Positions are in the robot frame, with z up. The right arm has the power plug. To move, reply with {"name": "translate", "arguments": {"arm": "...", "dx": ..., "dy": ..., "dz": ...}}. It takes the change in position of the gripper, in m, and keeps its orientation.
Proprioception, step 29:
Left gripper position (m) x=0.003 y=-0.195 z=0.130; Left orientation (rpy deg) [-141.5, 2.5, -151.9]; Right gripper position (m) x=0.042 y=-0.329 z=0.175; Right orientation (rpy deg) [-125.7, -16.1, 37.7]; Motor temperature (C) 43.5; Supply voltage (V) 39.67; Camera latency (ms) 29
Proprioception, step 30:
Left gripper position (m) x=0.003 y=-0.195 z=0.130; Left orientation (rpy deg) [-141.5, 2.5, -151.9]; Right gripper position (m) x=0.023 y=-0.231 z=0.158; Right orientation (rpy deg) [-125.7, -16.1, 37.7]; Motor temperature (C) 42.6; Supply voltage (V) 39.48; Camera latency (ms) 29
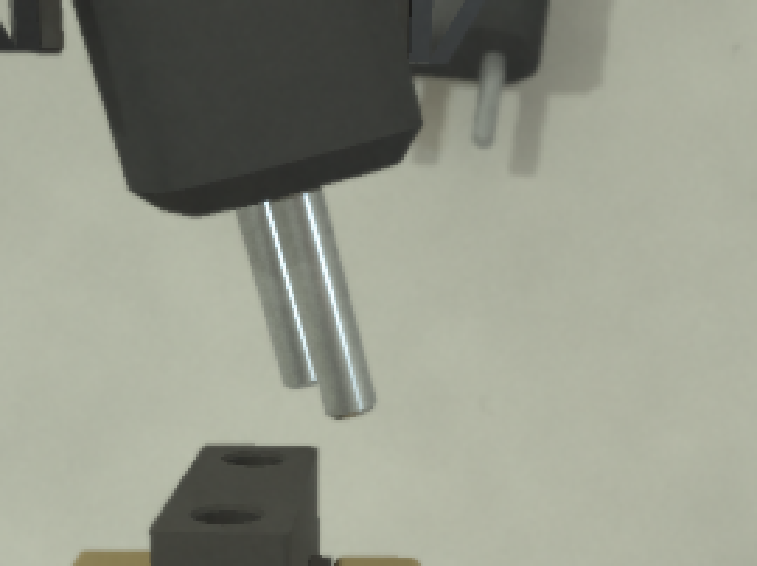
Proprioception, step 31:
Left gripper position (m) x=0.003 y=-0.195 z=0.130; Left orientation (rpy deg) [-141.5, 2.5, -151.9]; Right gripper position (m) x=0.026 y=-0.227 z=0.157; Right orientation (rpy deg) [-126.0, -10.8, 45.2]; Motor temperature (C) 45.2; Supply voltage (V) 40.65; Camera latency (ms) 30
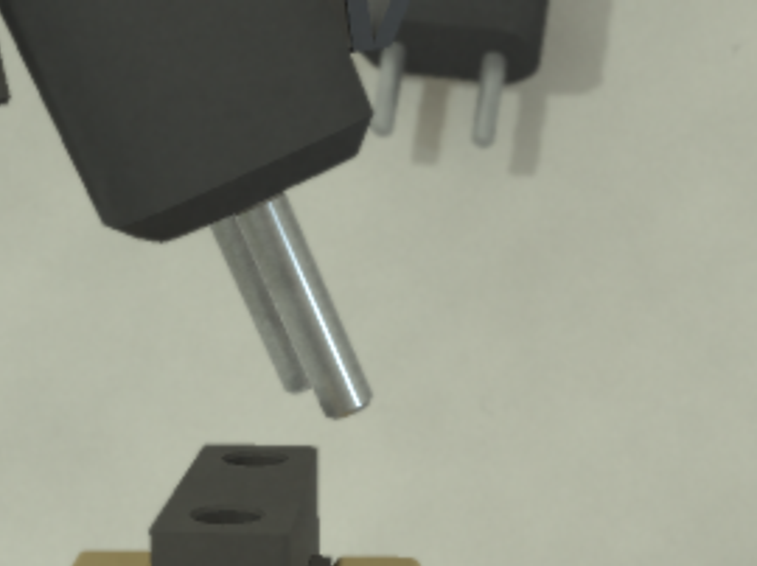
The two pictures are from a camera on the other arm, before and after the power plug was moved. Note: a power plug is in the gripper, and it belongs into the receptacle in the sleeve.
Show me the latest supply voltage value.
40.65 V
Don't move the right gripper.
{"name": "translate", "arguments": {"arm": "right", "dx": 0.000, "dy": 0.000, "dz": 0.000}}
